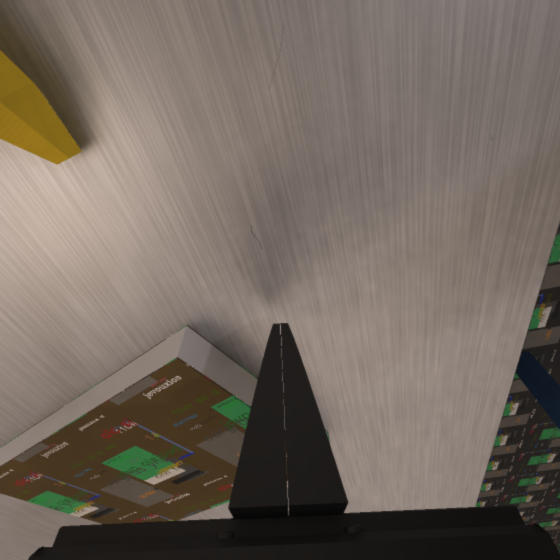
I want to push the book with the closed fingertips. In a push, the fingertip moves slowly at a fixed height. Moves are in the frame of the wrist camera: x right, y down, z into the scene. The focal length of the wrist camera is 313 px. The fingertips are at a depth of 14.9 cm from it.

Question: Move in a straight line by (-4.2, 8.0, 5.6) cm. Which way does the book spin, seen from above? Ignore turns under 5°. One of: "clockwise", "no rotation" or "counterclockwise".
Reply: clockwise

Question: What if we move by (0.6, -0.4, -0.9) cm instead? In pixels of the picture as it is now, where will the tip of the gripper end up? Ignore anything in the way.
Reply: (294, 324)

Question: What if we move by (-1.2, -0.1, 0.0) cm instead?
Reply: (255, 328)

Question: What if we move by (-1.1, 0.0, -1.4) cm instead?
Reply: (255, 334)

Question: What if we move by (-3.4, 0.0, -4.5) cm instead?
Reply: (176, 350)
